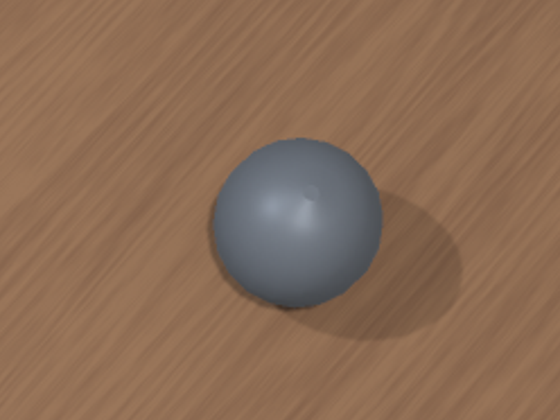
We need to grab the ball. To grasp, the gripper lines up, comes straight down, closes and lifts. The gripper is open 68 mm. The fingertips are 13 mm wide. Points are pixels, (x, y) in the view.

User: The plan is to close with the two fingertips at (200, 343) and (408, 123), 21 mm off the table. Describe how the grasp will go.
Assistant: It's held firmly, and lifts cleanly.
